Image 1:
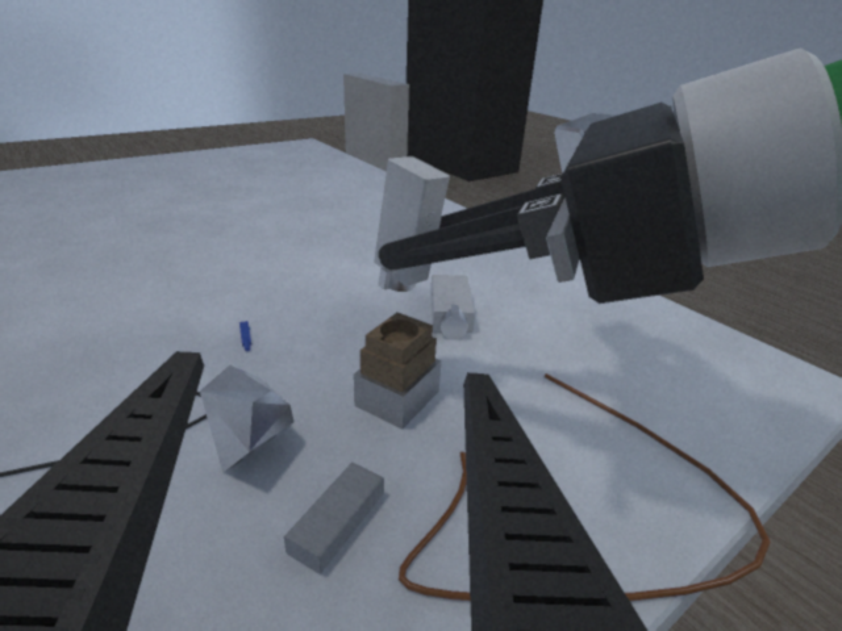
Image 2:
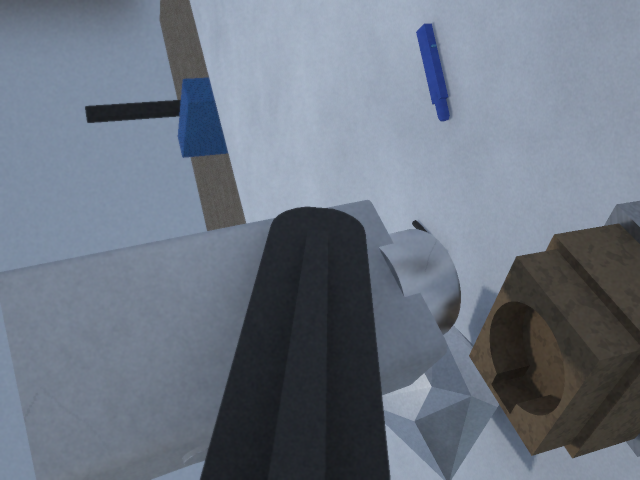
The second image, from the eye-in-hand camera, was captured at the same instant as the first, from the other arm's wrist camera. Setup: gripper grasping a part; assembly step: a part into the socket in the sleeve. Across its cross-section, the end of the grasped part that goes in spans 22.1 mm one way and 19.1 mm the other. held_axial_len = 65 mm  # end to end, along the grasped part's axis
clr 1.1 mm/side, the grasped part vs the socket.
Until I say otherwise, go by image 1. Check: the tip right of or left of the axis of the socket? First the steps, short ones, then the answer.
Tip at (398, 283), socket at (399, 330)
Gap along the axis ≈ 19.2 mm
Pushed straight in, it lands at (397, 313)
Its miss has a component of 2.3 px left
Scale that way ≈ 1.81 px/mm
Offset = 2.3 / 1.81 = 1.3 mm
Answer: left
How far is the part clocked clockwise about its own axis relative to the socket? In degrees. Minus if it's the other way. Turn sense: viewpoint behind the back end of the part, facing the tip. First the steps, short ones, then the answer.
Across its tip, its midline runs from (383, 287) to (412, 279)
Matched to the socket, that would run from (387, 289) to (408, 276)
So it's rolled about 16° clockwise
Answer: 16
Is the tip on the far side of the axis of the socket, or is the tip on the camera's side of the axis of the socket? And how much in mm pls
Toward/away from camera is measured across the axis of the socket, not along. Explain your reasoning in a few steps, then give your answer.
Image 1: tip at (398, 283), socket at (399, 330)
Image 2: tip at (426, 281), socket at (524, 357)
Let g be the gap along the axis, d the offset away from image 1's camera, and s the offset to the right in image 1
s ≈ -1.3 mm
In image 1 it looks 25.7 mm out along the axis: 0.84 g + 0.54 d = 25.7
In image 2 it looks -16.3 mm across the axis (down is positive): -0.89 d + 0.46 s = -16.3
Solving: g = 19.3 mm, d = 17.6 mm
Answer: 17.6 mm to the far side
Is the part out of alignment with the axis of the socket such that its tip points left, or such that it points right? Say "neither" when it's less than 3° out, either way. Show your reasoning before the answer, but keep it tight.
Tip at (398, 283)
50 mm back along its center line: (413, 196)
If it were straight, that would be at (400, 194)
The difference has a component of 12.8 px right
At about 2.01 px/mm, that's 12.8 / 2.01 = 6.4 mm
Its back end leans asin(6.4 / 50) = 7° that way, so its tip points left
Answer: left
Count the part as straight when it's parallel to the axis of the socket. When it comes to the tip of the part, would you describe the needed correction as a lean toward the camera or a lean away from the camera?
Toward
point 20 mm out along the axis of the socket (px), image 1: (400, 297)
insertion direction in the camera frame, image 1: [-0.04, 0.85, 0.52]
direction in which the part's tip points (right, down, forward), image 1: [-0.17, 0.82, 0.54]
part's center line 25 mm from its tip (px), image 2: (297, 317)
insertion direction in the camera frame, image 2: [0.93, -0.14, 0.33]
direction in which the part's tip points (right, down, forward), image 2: [0.88, -0.19, 0.44]
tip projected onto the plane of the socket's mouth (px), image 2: (517, 264)
